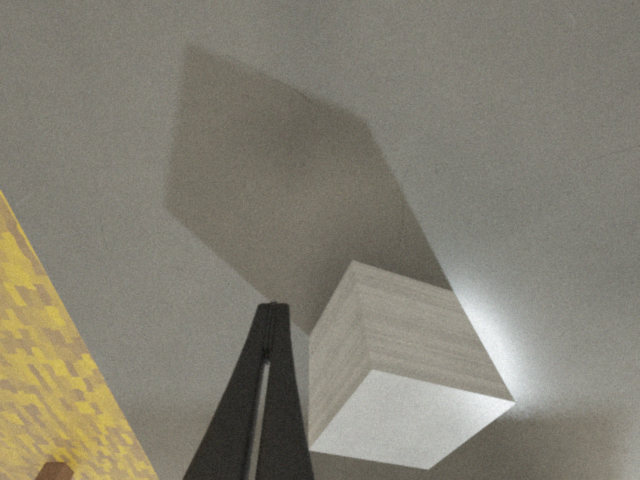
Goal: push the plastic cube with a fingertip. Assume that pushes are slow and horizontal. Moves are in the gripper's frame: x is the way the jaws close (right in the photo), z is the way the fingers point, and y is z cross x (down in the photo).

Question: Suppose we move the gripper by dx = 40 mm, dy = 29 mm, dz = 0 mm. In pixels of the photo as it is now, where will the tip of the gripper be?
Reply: (400, 372)

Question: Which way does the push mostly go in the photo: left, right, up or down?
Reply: right

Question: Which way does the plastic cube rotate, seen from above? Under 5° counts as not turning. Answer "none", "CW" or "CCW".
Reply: CW

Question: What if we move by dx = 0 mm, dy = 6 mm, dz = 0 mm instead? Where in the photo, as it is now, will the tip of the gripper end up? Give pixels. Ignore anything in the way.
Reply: (275, 325)

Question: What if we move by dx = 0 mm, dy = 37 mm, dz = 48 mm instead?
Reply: (289, 291)

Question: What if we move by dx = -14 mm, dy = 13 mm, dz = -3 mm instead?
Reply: (229, 348)

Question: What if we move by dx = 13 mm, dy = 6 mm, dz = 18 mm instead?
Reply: (320, 284)
